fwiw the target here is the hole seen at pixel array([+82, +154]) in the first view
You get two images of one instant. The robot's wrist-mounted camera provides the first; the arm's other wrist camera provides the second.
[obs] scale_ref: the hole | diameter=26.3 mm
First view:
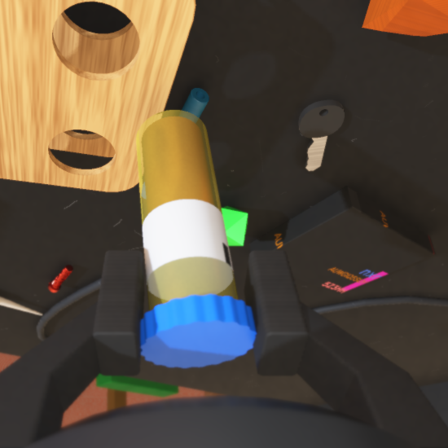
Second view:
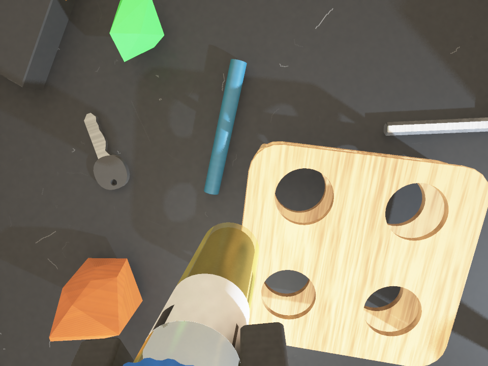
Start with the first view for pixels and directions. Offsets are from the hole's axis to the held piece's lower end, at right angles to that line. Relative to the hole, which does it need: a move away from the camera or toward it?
away
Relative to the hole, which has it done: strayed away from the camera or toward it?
toward
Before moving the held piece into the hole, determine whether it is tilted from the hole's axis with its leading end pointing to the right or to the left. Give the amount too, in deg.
Left, 2 degrees
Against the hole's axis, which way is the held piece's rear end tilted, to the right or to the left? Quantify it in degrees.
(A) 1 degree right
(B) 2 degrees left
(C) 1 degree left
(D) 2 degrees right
D
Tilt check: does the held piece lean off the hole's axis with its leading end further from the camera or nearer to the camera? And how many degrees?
Further, 5 degrees
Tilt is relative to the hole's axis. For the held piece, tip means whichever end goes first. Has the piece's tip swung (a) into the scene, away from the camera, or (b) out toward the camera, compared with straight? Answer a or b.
a
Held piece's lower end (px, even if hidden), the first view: (171, 138)
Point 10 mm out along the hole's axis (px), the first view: (81, 174)
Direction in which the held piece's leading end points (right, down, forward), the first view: [-0.09, -0.87, 0.49]
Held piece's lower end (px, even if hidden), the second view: (230, 247)
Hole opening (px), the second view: (304, 197)
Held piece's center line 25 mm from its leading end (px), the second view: (219, 281)
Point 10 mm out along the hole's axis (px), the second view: (306, 202)
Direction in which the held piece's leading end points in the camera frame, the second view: [0.13, -0.28, 0.95]
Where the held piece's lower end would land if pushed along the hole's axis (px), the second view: (233, 240)
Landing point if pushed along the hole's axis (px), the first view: (170, 119)
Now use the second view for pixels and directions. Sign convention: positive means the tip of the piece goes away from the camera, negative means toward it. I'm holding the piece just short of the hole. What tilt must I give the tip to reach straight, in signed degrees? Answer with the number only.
5
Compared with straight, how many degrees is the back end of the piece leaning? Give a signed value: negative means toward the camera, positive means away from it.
+5°
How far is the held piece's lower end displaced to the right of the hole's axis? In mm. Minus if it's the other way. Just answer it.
-31.9
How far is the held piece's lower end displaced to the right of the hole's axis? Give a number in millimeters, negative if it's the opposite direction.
-31.9
